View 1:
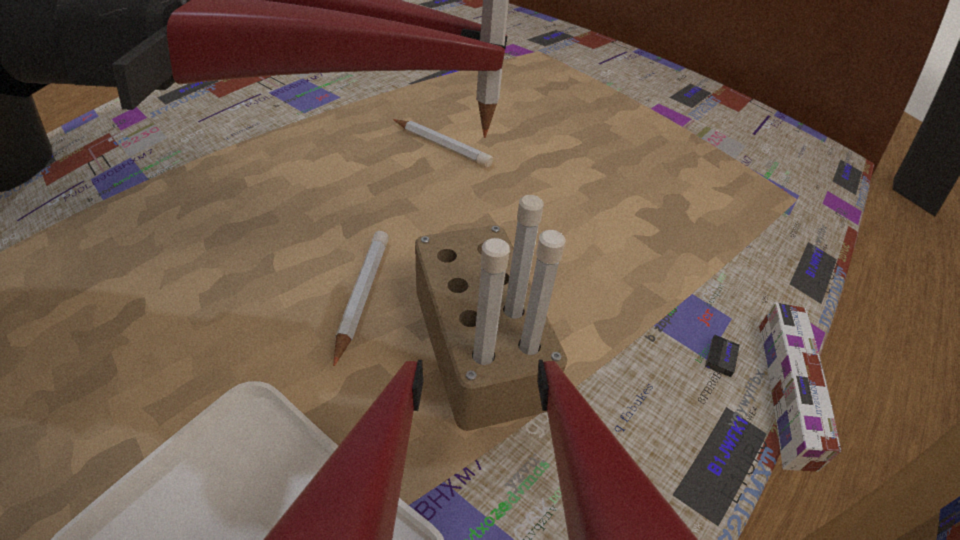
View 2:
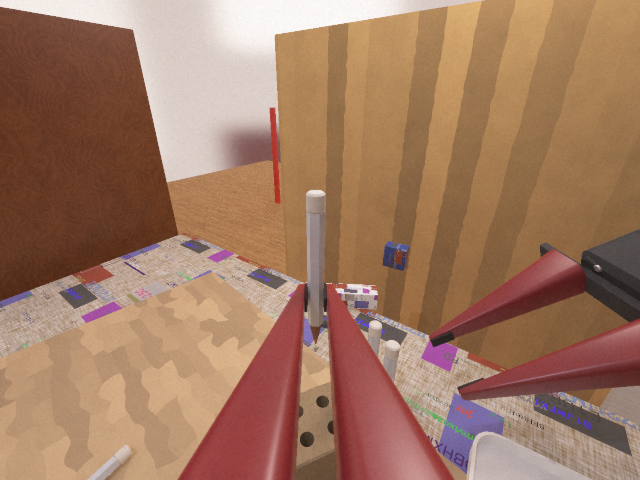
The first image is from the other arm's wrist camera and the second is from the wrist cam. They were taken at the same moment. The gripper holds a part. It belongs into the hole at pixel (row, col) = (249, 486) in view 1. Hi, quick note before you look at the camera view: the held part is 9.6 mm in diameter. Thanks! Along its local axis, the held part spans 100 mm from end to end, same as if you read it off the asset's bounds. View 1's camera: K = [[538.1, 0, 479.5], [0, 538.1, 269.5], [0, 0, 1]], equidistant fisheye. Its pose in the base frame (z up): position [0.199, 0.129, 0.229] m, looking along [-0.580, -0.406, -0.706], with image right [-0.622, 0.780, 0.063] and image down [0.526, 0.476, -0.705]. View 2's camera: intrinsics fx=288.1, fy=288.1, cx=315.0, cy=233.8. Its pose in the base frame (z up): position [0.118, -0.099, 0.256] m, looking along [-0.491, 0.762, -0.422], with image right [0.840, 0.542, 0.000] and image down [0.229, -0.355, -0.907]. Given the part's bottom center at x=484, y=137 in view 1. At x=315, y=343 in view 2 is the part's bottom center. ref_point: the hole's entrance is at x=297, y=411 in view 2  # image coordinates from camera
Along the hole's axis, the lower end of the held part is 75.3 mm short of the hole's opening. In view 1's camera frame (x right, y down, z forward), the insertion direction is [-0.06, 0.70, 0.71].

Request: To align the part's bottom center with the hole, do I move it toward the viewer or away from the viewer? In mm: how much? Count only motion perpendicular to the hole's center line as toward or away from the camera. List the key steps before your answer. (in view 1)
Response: View 1: bottom at x=484, y=137, hole at x=486, y=249
View 2: bottom at x=315, y=343, hole at x=297, y=411
Let g be the gap along the axis, d the offset away from view 1's camera, and s the offset to the right in view 1
s ≈ -5.5 mm
In view 1 it looks 45.7 mm out along the axis: 0.74 g + 0.68 d + 0.01 s = 45.7
In view 2 it looks 13.7 mm across the axis (right is positive): -1.0 d + 0.06 s = 13.7
Solving: g = 74.7 mm, d = -14.0 mm
Answer: 14.0 mm away
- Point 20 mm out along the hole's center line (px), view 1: x=489, y=219
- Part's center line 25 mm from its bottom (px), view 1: x=489, y=82
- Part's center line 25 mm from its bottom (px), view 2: x=315, y=312
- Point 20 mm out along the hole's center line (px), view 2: x=296, y=394
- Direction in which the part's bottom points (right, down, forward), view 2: [0.00, 0.91, 0.42]
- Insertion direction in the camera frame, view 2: [0.00, 0.91, 0.42]
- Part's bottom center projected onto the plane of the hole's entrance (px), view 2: x=315, y=418
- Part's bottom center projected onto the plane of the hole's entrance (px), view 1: x=474, y=267
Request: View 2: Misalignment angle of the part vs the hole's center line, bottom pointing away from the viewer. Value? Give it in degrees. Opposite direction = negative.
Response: 0
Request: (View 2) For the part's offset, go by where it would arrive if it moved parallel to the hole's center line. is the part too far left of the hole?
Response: no
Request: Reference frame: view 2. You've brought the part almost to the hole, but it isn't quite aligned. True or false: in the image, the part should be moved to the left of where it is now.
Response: True
